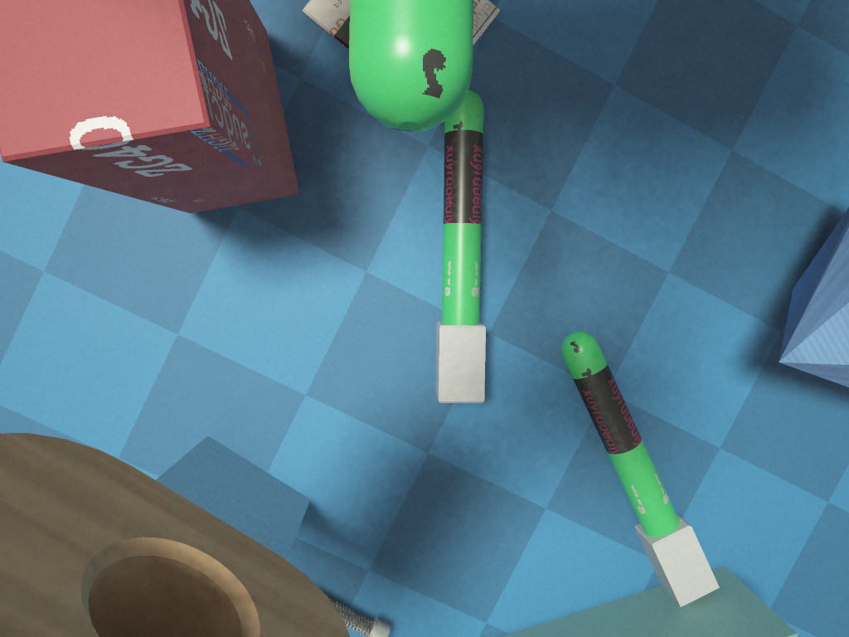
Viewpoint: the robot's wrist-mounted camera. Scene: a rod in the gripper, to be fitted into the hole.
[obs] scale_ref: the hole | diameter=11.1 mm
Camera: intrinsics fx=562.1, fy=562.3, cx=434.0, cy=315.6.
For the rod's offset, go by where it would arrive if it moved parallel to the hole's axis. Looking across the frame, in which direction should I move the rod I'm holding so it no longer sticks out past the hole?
To the right.

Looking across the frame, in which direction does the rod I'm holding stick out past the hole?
To the left.

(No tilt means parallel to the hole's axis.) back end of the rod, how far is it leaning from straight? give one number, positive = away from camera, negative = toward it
+11°

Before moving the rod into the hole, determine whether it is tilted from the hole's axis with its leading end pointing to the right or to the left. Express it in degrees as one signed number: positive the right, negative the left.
32

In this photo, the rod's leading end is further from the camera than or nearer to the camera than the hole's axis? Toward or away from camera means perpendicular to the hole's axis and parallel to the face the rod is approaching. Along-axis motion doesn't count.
further

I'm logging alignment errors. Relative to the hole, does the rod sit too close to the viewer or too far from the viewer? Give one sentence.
It sits too far from the viewer.

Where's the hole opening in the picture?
(177, 601)

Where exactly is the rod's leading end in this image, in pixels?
(410, 126)

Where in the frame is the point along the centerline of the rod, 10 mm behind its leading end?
(411, 15)

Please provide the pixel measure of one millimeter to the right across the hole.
14.4

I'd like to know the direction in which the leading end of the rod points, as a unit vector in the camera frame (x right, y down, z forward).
[-0.01, 1.00, -0.05]

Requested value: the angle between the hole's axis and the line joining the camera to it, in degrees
54 deg

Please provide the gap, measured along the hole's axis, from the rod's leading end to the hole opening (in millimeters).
38.8 mm

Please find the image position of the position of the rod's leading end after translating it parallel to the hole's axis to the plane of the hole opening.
(168, 490)
